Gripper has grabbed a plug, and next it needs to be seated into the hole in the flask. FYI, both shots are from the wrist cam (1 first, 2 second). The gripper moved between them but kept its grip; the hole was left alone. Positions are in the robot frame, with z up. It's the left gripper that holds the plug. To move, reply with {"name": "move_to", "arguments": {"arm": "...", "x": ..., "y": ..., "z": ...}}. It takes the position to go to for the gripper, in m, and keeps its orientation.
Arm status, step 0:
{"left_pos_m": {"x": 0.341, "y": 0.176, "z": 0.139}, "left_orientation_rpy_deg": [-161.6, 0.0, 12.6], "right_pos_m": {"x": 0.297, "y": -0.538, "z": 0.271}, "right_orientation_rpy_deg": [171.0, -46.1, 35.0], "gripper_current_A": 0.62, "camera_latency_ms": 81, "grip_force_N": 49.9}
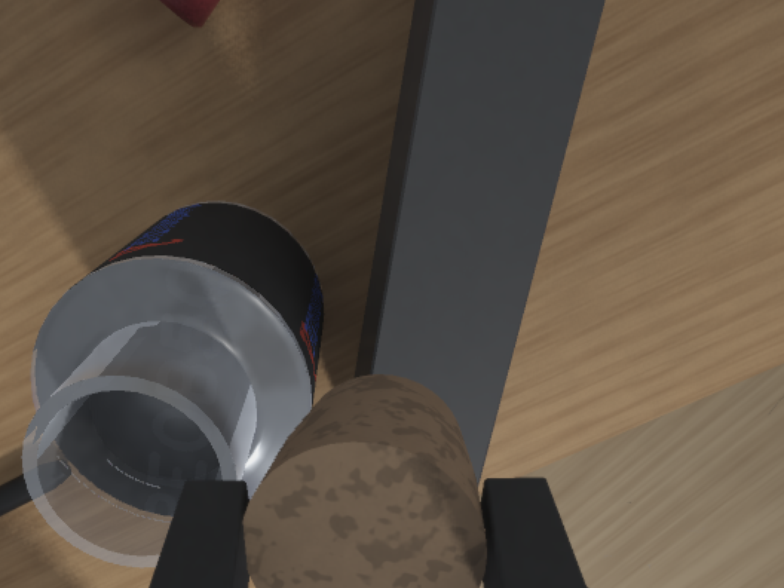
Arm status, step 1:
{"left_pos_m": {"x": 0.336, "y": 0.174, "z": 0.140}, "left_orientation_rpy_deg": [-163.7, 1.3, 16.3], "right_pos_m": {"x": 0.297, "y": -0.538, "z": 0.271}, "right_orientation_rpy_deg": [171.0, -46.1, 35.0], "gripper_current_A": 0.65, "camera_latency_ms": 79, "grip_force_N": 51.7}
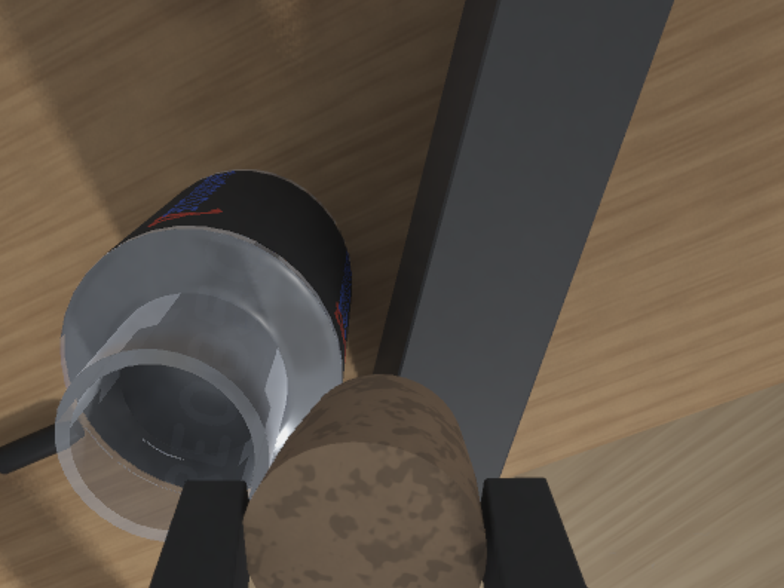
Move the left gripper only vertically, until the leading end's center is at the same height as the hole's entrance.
{"name": "move_to", "arguments": {"arm": "left", "x": 0.336, "y": 0.174, "z": 0.138}}
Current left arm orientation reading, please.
[-163.7, 1.3, 16.3]
